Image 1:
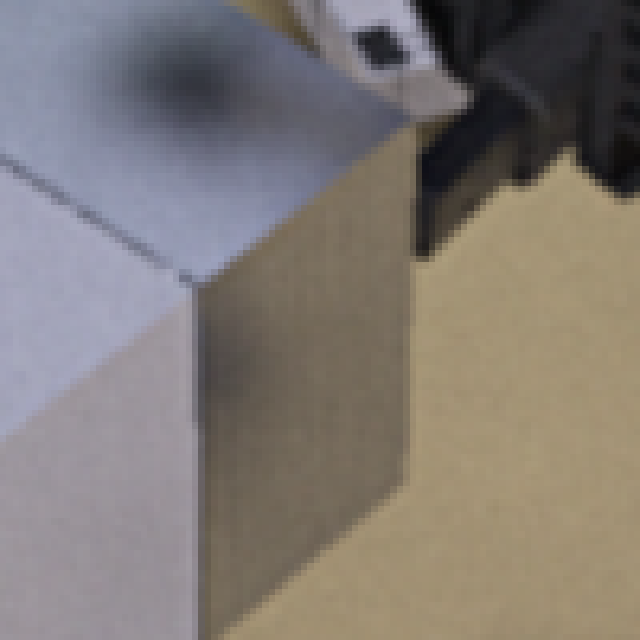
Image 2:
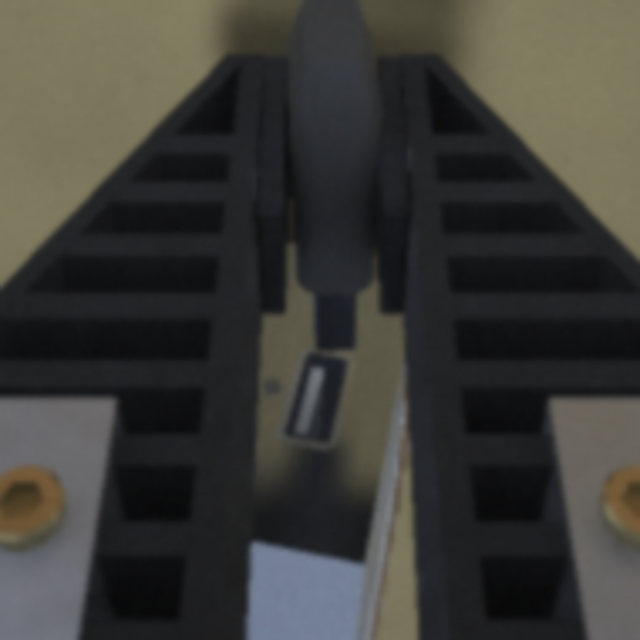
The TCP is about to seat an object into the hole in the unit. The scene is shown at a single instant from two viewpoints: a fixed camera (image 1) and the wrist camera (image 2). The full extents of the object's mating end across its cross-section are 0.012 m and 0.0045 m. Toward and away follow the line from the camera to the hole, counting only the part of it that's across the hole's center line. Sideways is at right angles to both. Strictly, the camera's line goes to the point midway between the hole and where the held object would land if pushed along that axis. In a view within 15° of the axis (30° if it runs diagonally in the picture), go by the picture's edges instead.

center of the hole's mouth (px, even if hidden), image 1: x=334, y=236
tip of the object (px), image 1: x=412, y=217
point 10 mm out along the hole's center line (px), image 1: x=413, y=175
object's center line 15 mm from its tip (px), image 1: x=523, y=108
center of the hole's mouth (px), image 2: x=317, y=396
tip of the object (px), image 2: x=332, y=307
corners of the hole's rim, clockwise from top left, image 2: x=307, y=351, x=349, y=359, x=329, y=444, x=283, y=436
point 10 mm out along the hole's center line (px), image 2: x=321, y=334
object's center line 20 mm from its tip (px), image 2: x=332, y=186
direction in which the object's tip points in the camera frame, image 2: [0.00, 0.75, 0.66]
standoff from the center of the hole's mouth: 9.7 mm
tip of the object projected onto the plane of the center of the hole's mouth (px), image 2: x=328, y=367
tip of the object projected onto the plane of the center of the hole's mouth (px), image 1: x=336, y=276

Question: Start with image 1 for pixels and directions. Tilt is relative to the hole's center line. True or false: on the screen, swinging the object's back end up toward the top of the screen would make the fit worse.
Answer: True

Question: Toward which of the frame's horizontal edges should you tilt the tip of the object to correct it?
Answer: Toward the top edge

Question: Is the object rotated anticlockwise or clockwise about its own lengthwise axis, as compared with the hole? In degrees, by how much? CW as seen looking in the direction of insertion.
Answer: 14 degrees anticlockwise

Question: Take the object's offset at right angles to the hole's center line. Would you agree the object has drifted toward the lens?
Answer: No

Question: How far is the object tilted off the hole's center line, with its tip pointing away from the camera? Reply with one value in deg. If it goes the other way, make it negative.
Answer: 6

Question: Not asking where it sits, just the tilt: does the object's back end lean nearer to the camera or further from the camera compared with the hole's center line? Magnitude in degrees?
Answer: 6 degrees nearer

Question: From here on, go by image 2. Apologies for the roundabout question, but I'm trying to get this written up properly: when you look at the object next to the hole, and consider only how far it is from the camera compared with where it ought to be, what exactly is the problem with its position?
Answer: It's too far from the camera

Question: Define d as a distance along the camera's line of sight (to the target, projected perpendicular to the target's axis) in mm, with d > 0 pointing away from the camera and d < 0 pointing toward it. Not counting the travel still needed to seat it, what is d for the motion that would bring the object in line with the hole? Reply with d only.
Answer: -4.5
